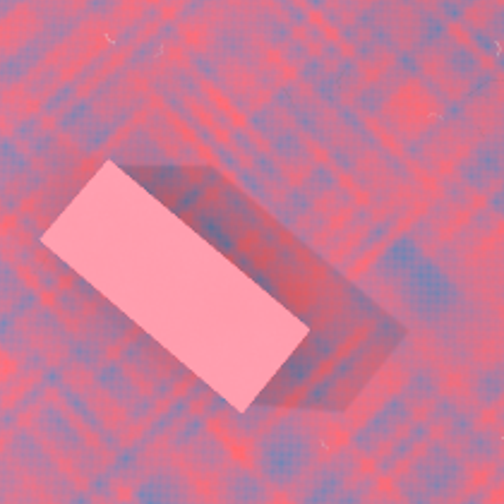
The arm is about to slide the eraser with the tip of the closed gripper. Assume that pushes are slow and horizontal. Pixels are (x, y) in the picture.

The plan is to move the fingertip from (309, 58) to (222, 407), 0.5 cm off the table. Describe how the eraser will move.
It slides, and turns clockwise by about 40° (seen from above).

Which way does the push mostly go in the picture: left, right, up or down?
down
